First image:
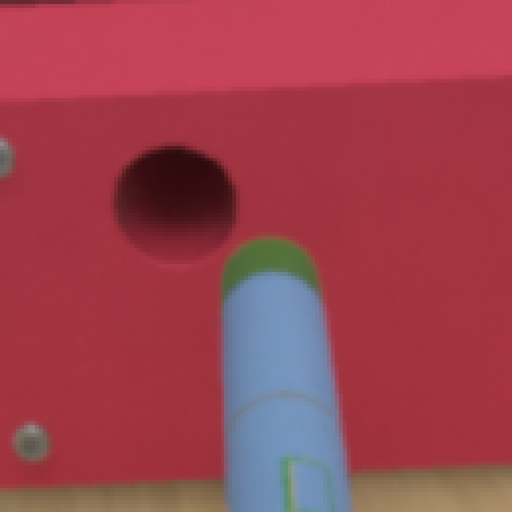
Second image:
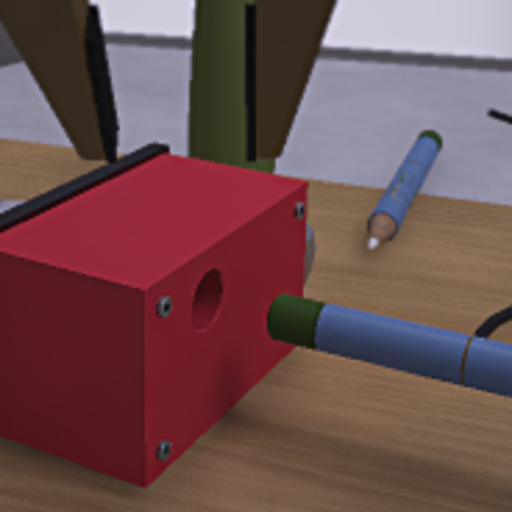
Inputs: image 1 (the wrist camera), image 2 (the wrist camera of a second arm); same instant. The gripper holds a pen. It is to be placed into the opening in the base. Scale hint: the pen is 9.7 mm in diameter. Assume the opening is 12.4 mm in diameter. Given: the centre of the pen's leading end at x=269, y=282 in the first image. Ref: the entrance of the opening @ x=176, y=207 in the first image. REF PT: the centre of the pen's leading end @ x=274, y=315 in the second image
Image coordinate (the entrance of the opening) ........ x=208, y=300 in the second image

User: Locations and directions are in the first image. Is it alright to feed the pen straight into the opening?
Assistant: No. Tilt the pen's back end 3 degrees left, pivoting on its leading end. Shift the pen 10.1 mm left and 2.9 mm toward the camera. Then guide it straight in.

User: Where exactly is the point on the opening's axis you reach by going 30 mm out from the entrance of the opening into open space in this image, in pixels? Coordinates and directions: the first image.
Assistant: x=158, y=312

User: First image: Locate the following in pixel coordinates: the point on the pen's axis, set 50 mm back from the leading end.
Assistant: x=288, y=494

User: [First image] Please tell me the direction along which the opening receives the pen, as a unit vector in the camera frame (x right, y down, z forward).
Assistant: [-0.03, -0.49, 0.87]

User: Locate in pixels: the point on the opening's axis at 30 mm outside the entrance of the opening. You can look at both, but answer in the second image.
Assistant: x=345, y=336

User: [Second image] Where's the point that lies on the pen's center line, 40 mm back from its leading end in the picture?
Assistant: x=464, y=360

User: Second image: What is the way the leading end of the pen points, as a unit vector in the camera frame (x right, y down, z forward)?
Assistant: [-0.90, -0.14, 0.40]

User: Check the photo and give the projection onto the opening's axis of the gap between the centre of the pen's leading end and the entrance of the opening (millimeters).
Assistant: 10.3 mm

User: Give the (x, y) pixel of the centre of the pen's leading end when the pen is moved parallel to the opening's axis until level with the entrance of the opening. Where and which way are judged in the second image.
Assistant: x=230, y=304

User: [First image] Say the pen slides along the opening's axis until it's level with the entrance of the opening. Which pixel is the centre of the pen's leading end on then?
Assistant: x=271, y=247
